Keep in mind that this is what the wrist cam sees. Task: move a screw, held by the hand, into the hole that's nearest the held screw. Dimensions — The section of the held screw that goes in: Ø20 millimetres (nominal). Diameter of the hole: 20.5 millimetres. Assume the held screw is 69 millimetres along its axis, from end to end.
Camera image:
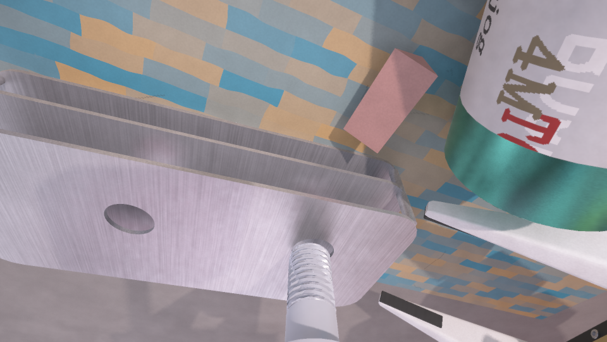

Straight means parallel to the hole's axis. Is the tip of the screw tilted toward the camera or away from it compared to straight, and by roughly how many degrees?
Away from the camera, 14.2°

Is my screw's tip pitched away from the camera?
Yes.

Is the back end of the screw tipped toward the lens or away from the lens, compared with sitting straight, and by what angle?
Toward the lens, 14.2°

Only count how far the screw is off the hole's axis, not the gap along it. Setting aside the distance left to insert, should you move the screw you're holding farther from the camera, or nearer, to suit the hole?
Nearer

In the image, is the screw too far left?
Yes

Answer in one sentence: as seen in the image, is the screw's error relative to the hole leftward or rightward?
Its error is leftward.

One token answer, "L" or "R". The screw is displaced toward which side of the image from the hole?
L
